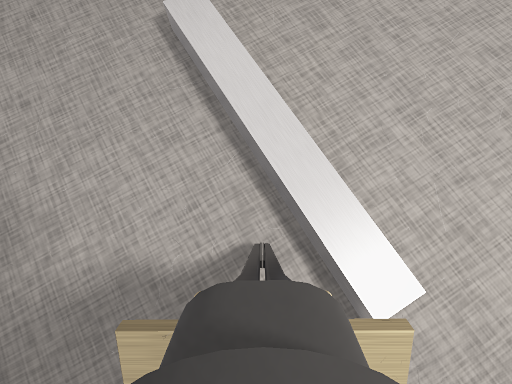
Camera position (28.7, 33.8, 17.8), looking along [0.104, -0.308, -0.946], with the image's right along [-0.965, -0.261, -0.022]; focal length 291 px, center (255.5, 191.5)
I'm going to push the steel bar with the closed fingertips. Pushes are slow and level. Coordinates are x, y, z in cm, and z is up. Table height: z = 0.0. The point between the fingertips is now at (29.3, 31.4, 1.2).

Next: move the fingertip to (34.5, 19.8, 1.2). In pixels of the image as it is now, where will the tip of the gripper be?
(233, 67)

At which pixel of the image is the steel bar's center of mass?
(268, 129)

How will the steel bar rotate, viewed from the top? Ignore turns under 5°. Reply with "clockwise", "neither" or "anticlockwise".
clockwise

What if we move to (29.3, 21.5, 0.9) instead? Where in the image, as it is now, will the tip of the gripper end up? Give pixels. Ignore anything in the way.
(299, 105)

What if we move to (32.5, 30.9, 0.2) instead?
(214, 227)

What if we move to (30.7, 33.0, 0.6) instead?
(232, 267)

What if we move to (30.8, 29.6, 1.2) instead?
(245, 209)
